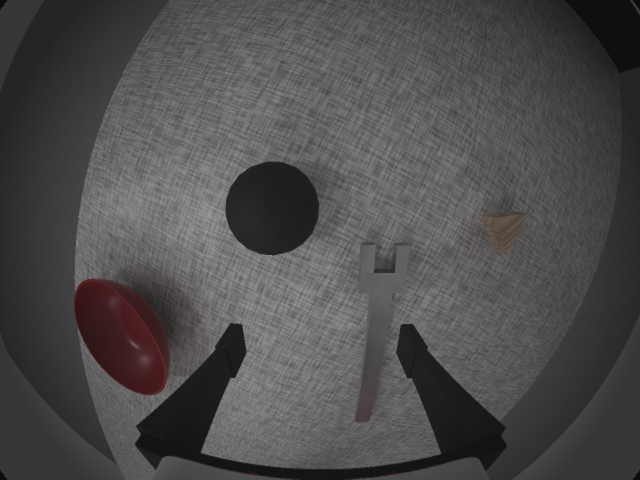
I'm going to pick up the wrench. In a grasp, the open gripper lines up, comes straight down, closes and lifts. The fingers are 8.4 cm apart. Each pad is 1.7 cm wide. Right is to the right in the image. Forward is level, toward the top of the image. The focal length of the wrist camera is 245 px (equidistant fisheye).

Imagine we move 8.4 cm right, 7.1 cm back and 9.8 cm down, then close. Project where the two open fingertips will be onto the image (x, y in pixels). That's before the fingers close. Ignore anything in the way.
(362, 343) and (436, 337)

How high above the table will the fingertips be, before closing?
0.6 cm

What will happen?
It's held firmly, and lifts cleanly.

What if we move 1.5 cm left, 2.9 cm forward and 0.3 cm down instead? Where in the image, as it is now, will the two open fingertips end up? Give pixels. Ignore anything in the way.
(213, 286) and (374, 289)

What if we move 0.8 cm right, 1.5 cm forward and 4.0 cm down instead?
(270, 288) and (395, 287)
